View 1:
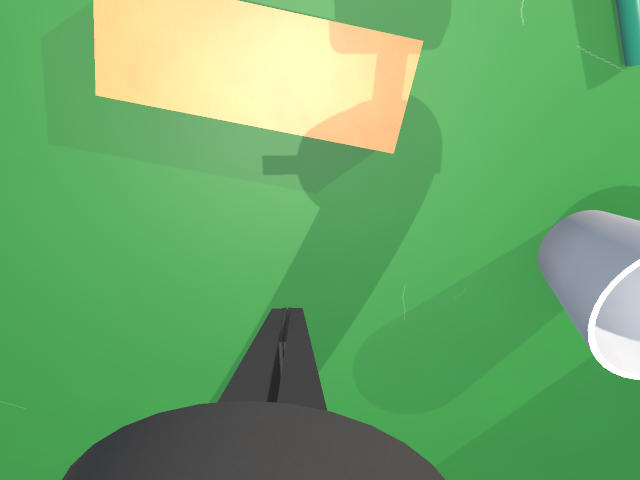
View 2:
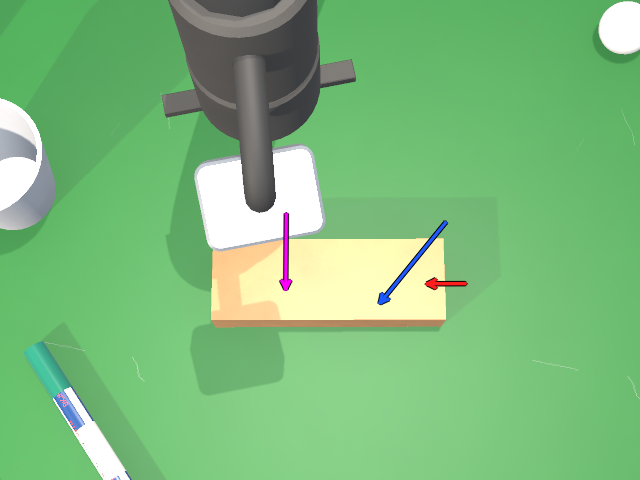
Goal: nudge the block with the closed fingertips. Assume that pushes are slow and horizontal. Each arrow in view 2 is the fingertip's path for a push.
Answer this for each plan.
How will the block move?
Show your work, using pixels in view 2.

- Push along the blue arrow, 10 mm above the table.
Center of mass: (328, 283)
Path: (445, 222) to (380, 302)
Looking along the push, its line passes 37 mm left of the center of mass.
Pushing on the left turns it clockwise.
Answer: It slides, and turns clockwise by about 30° (seen from above).
